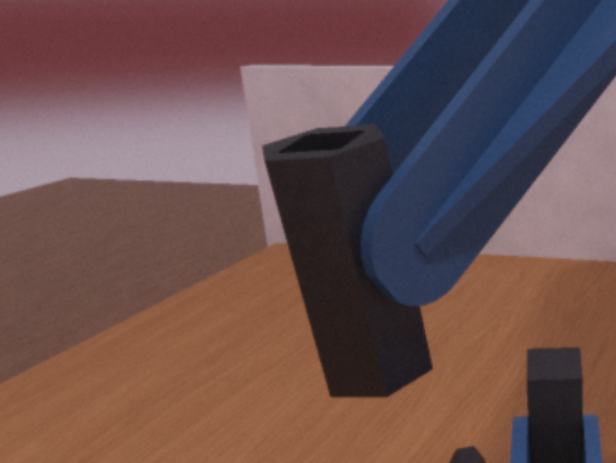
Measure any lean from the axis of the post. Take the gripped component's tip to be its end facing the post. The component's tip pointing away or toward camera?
toward

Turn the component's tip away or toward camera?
away

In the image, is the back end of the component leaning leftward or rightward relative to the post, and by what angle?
Leftward, 5°

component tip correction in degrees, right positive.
-5

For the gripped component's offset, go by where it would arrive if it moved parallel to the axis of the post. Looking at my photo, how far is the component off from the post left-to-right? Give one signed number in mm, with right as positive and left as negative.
-30 mm

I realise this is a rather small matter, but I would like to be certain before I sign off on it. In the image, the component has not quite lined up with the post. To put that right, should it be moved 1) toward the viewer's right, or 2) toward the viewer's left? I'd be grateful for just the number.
1

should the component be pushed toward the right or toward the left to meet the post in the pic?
toward the right

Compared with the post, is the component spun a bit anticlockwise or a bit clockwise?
clockwise
